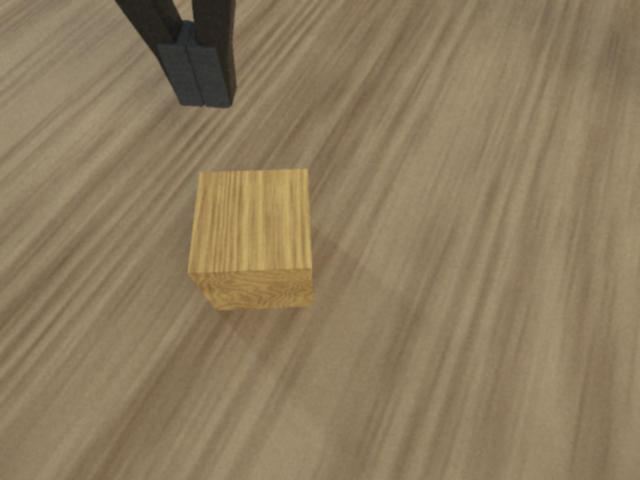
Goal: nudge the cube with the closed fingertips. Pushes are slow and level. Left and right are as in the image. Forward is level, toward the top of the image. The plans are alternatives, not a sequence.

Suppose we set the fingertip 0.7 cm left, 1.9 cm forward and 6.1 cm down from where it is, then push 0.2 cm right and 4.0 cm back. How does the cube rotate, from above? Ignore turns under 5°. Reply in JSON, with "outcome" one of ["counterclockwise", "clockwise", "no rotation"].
{"outcome": "counterclockwise"}

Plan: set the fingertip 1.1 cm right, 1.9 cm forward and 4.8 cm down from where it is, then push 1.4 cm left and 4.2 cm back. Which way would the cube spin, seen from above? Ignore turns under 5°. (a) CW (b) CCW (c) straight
b

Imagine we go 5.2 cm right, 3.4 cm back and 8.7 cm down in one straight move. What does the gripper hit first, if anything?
The cube

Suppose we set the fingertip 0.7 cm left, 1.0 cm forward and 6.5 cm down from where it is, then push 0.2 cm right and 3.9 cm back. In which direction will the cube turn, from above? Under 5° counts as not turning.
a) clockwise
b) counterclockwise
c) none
b

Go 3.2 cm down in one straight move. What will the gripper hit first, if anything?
Nothing

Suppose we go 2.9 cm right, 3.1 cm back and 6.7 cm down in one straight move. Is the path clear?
No

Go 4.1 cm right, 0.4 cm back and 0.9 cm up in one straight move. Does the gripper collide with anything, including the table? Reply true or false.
false

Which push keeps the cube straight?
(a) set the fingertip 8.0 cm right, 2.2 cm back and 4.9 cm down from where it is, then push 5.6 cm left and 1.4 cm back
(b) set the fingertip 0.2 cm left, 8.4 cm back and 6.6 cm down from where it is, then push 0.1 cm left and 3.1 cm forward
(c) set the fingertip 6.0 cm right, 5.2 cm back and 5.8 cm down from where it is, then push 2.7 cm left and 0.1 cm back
(a)

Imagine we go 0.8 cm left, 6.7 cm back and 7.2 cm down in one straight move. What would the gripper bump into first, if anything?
The cube
